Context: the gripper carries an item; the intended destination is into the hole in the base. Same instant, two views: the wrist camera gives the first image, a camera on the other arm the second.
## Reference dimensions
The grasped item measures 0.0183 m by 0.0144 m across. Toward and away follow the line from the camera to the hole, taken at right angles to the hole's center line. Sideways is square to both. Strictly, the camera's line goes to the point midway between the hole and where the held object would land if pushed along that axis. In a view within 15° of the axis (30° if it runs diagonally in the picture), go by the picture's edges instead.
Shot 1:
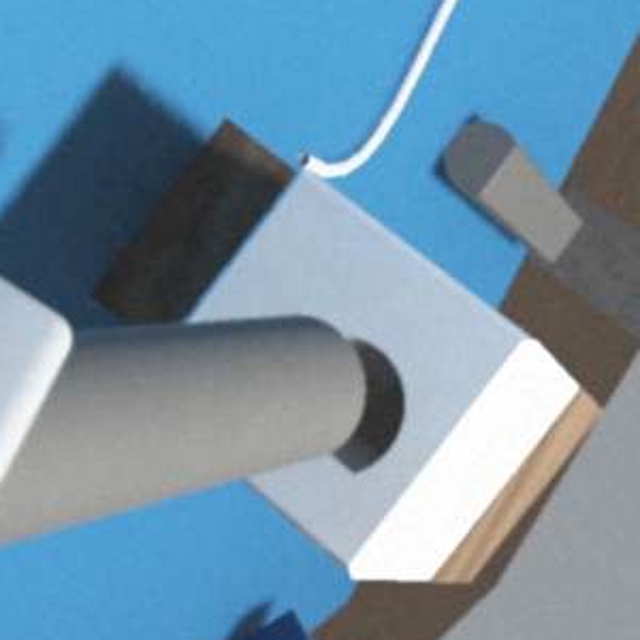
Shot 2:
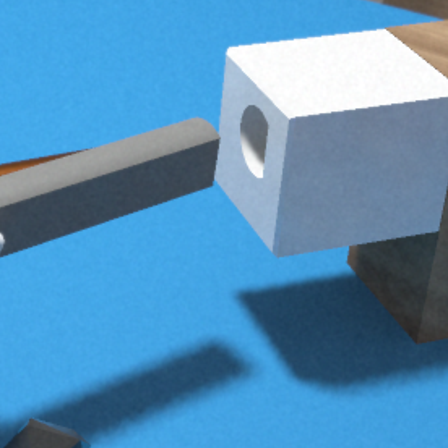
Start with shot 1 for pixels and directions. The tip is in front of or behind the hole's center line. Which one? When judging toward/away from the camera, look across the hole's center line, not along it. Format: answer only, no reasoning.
Behind
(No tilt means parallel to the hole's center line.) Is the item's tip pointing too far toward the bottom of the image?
No
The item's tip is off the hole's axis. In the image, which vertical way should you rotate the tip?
Down
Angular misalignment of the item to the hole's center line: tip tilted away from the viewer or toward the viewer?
Toward
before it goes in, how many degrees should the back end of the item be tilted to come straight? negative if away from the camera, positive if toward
+4°
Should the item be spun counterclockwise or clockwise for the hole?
Counterclockwise
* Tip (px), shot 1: [298, 387]
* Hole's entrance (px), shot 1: [336, 405]
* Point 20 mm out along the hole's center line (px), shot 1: [291, 386]
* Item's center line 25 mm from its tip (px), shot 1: [197, 404]
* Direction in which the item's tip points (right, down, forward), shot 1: [0.41, -0.04, 0.91]
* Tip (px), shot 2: [204, 151]
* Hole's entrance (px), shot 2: [256, 141]
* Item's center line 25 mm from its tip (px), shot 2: [123, 177]
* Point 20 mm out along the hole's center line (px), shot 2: [184, 151]
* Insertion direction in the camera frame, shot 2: [0.96, -0.12, 0.25]
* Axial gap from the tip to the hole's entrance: 14.4 mm
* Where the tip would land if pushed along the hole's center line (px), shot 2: [255, 144]
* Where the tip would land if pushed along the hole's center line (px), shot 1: [330, 401]
